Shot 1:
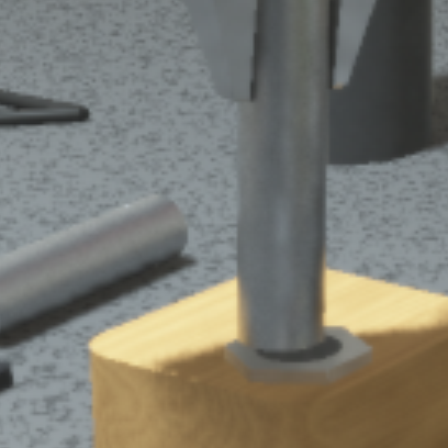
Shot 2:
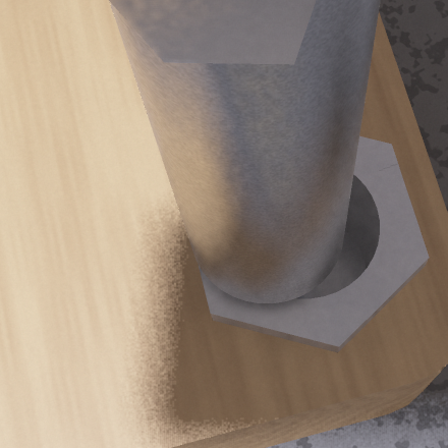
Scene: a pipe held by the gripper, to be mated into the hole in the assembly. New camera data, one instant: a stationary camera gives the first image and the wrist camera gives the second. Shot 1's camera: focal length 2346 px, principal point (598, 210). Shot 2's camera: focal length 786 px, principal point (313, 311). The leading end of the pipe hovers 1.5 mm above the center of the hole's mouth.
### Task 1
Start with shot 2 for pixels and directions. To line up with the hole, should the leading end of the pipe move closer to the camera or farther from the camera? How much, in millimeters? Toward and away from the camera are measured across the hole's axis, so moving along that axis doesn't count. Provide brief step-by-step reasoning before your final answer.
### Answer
Shot 2: tip at (267, 230), hole at (304, 225)
Shot 1: tip at (281, 336), hole at (298, 346)
Let g be the gap along the axis, d the offset away from shot 2's camera, and s the offset to the right in shot 2
s ≈ -5.1 mm
In shot 2 it looks -0.8 mm out along the axis: 0.37 g + 0.93 d + 0.06 s = -0.8
In shot 1 it looks 2.6 mm out along the axis: 0.94 g + 0.22 d - 0.27 s = 2.6
Solving: g = 1.6 mm, d = -1.2 mm
So: Farther, 1.2 mm
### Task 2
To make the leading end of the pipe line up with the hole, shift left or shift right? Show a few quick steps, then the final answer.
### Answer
Tip at (267, 230), hole at (304, 225)
Gap along the axis ≈ 1.5 mm
Pushed straight in, it lands at (267, 234)
Its miss has a component of 36.5 px left
Scale that way ≈ 7.11 px/mm
Offset = 36.5 / 7.11 = 5.1 mm
So: Right
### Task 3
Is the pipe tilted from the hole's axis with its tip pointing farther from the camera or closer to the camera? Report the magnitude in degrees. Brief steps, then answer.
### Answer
Tip at (267, 230)
30 mm back along its center line: (257, 114)
If it were straight, that would be at (257, 122)
The difference has a component of 7.8 px farther from the camera
At about 8.8 px/mm, that's 7.8 / 8.8 = 0.9 mm
Its rear end leans asin(0.9 / 30) = 2° that way, so its tip points closer to the camera
So: Closer, 2°
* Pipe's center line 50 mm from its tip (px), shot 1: (282, 138)
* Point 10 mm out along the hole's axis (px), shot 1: (297, 308)
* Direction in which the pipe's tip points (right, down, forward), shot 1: [-0.04, 0.96, 0.27]
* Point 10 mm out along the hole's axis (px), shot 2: (304, 196)
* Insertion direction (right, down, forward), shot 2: [-0.02, 0.27, 0.96]
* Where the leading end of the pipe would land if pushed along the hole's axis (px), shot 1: (281, 342)
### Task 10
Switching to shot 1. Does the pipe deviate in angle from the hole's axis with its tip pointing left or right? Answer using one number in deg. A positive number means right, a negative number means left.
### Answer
-1
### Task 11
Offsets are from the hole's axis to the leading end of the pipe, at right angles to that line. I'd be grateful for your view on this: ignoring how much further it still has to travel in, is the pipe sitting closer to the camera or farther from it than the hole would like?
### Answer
farther
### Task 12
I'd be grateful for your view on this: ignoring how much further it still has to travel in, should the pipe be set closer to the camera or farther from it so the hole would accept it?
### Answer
closer
